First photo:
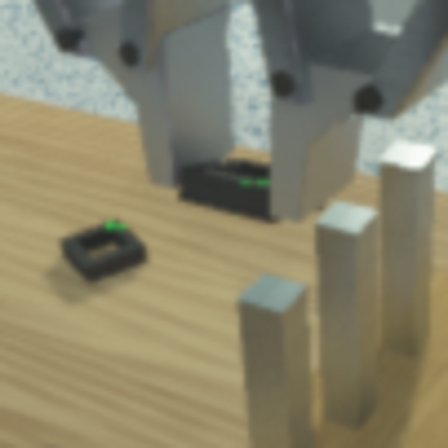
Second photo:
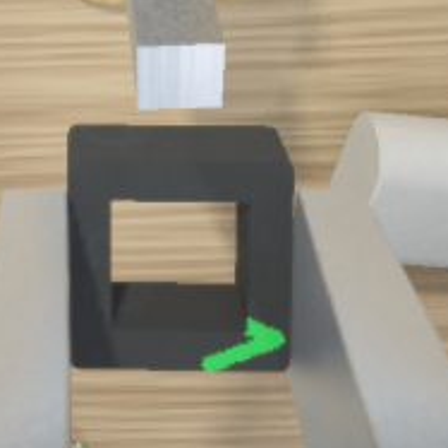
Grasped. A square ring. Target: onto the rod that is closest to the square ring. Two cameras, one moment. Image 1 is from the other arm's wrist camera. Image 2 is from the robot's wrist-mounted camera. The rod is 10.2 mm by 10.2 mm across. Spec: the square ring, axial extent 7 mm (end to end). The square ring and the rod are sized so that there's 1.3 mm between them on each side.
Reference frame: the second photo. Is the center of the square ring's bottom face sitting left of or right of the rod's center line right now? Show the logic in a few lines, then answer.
Leading end at (171, 222), rod at (180, 77)
Gap along the axis ≈ 19.0 mm
Pushed straight on, it lands at (152, 76)
Its miss has a component of 27.7 px left
Scale that way ≈ 8.35 px/mm
Offset = 27.7 / 8.35 = 3.3 mm
Final answer: Left
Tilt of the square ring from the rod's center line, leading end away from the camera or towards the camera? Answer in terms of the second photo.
Away
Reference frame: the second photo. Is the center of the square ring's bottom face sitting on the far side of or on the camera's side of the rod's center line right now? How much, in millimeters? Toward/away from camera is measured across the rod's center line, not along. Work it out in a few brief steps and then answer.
The second photo: leading end at (171, 222), rod at (180, 77)
The first photo: leading end at (252, 205), rod at (272, 292)
Let g be the gap along the axis, d the offset away from the second photo's camera, and s the offset to the right in the second photo
s ≈ -3.3 mm
In the second photo it looks 13.4 mm out along the axis: 0.73 g + 0.68 d + 0.01 s = 13.4
In the first photo it looks 16.8 mm out along the axis: 0.82 g - 0.52 d - 0.24 s = 16.8
Solving: g = 19.1 mm, d = -0.7 mm
Final answer: Camera's side, 0.7 mm
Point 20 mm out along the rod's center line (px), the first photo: (266, 205)
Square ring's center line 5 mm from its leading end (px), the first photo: (255, 179)
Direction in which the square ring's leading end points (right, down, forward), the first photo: [-0.11, 0.96, 0.27]
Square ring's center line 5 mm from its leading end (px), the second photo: (177, 255)
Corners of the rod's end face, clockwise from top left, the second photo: (137, 47), (224, 44), (221, 107), (137, 109)
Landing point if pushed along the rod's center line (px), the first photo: (258, 286)
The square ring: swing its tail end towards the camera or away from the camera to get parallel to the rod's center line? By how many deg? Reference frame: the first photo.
Towards, 18 deg
